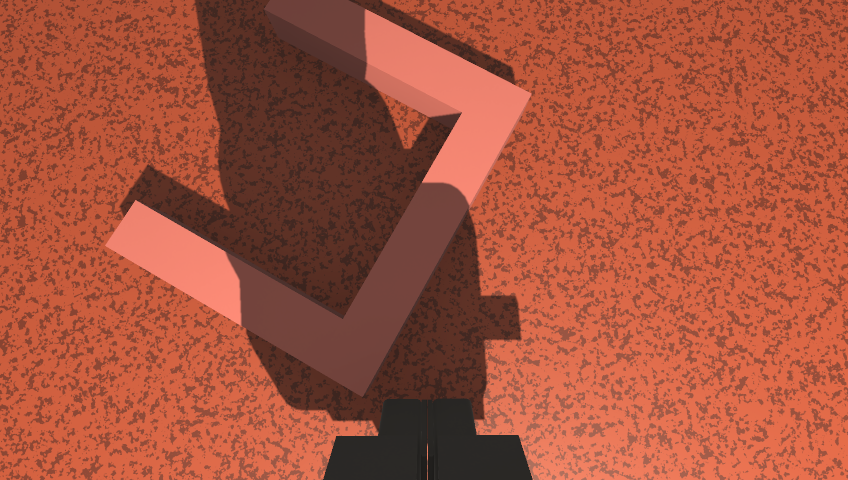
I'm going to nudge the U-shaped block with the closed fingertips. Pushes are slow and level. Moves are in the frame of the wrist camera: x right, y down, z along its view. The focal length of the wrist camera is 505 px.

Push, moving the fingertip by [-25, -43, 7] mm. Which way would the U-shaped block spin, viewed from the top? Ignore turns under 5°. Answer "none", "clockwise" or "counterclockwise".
clockwise

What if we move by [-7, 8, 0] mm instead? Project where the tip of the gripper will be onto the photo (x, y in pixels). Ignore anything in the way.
[405, 454]

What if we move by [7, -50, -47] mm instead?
[458, 298]

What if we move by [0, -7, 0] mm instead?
[428, 410]

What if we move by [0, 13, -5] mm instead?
[427, 477]

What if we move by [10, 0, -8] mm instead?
[459, 441]
